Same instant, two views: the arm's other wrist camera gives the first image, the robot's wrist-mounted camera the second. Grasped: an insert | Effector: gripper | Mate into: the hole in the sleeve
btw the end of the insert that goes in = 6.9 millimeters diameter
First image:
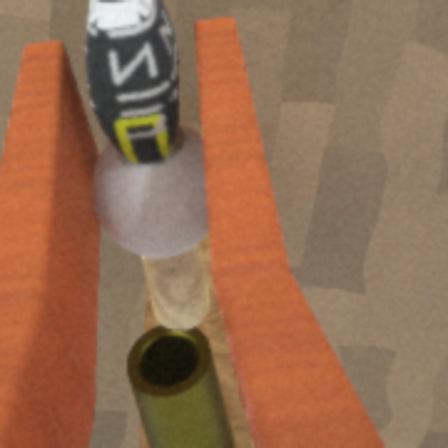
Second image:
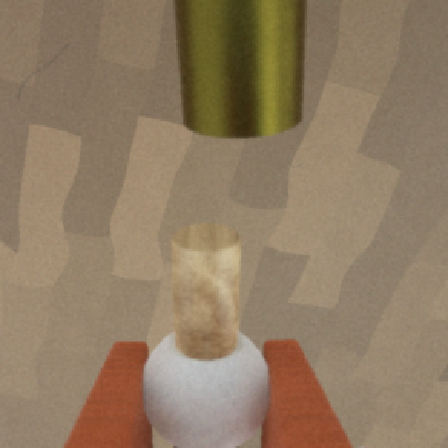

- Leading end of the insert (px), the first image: [182, 306]
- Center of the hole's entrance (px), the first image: [168, 358]
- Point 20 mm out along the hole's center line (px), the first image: [135, 237]
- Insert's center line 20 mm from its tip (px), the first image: [156, 180]
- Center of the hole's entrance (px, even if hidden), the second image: [242, 118]
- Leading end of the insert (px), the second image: [206, 236]
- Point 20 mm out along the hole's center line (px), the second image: [245, 296]
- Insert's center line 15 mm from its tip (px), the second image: [206, 359]
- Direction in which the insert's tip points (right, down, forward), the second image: [-0.01, -0.87, -0.49]
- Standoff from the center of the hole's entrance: 10.9 mm
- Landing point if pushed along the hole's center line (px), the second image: [200, 129]
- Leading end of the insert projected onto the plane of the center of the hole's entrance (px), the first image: [199, 371]

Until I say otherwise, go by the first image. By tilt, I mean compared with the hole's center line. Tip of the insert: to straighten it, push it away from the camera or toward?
Toward

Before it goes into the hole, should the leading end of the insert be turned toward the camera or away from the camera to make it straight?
toward

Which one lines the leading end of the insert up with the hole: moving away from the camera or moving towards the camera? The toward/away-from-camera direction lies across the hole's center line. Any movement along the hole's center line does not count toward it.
Away

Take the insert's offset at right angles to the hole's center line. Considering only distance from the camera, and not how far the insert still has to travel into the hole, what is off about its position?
It is too close to the camera

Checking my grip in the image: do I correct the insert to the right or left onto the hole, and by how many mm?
Left, 3.2 mm

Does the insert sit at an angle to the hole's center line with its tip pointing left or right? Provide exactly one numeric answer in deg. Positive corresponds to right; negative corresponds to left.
-2

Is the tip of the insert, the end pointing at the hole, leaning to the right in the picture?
No

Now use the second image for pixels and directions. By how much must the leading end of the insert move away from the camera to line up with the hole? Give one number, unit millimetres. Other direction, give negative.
2.7

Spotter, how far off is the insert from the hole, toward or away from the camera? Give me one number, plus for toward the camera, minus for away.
+2.7 mm
